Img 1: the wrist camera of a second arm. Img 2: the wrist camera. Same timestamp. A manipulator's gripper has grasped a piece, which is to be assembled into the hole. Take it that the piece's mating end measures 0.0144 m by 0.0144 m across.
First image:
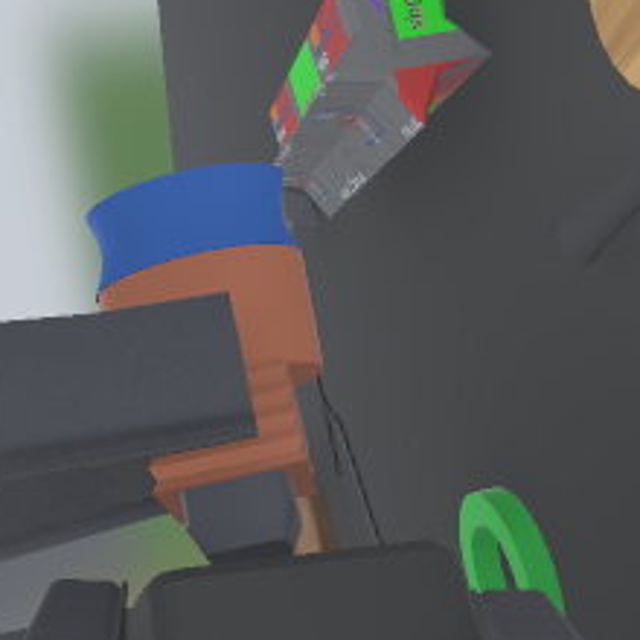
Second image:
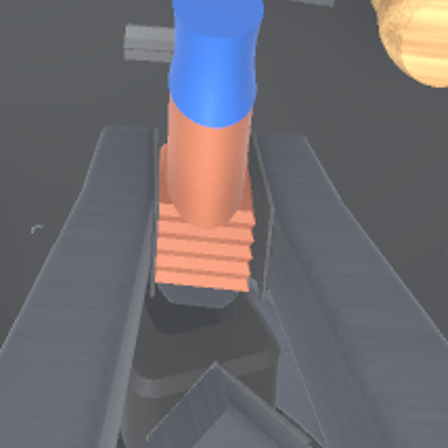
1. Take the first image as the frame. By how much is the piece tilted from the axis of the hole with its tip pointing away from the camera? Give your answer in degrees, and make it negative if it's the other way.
2
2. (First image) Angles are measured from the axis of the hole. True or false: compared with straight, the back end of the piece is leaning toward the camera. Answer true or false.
true
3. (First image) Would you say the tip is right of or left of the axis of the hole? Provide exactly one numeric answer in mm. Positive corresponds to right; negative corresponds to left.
-1
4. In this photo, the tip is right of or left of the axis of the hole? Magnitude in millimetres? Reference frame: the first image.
left, 1 mm
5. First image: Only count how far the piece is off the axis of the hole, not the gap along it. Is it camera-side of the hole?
Yes.
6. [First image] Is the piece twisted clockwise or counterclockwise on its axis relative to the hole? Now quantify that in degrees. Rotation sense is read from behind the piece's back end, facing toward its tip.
clockwise, 23°
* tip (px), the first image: (251, 555)
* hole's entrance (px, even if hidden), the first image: (260, 581)
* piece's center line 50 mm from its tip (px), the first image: (191, 234)
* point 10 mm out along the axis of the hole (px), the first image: (245, 509)
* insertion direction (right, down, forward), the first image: [0.17, 0.84, -0.51]
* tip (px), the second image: (196, 284)
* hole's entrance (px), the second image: (185, 295)
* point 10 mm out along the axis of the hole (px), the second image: (186, 251)
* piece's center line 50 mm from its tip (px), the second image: (214, 38)
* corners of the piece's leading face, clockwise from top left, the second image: (169, 261), (225, 267), (226, 309), (166, 302)
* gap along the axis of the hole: 3 mm
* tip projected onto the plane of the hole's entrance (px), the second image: (196, 297)
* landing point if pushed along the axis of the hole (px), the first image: (255, 578)
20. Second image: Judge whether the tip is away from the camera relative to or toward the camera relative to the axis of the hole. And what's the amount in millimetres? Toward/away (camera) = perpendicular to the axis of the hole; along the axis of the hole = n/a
0 mm
